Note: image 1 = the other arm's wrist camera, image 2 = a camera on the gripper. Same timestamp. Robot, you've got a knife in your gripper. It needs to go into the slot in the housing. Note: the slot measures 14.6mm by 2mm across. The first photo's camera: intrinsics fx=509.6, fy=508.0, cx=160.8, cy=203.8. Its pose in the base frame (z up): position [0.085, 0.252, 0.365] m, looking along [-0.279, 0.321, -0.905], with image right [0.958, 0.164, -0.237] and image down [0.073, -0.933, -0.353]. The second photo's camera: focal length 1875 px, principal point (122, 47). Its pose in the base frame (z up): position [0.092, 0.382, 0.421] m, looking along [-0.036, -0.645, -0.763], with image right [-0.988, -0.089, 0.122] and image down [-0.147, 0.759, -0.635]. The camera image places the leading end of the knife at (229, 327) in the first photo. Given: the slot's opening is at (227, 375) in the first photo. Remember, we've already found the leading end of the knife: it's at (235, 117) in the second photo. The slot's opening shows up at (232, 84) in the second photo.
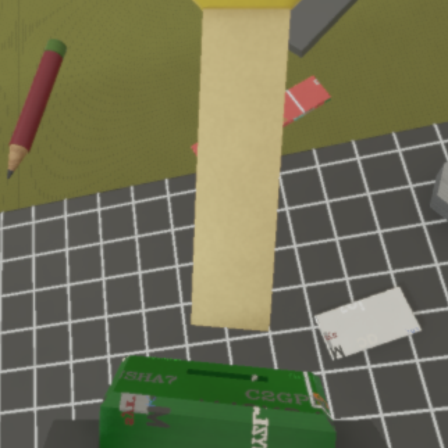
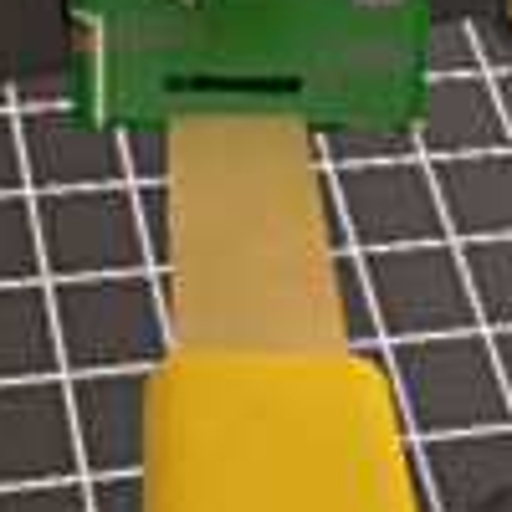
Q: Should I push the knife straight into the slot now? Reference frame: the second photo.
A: Yes. It's lined up and straight, so push it straight in.
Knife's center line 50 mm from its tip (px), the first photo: (244, 37)
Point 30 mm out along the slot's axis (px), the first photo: (235, 213)
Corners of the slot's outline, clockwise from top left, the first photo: (187, 368), (267, 376), (268, 382), (186, 373)
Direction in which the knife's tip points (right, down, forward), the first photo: [-0.03, 0.99, 0.17]
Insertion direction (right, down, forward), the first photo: [-0.03, 0.99, 0.17]
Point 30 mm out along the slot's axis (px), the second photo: (244, 204)
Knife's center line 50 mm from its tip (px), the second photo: (261, 365)
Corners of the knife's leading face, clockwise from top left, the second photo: (168, 114), (303, 116), (303, 121), (168, 119)
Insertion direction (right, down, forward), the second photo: [0.02, -0.35, 0.94]
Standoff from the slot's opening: 9 mm
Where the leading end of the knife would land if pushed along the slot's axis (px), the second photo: (232, 84)
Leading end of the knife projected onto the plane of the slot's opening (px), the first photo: (227, 375)
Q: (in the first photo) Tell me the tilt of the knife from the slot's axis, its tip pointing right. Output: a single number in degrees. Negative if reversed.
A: 0
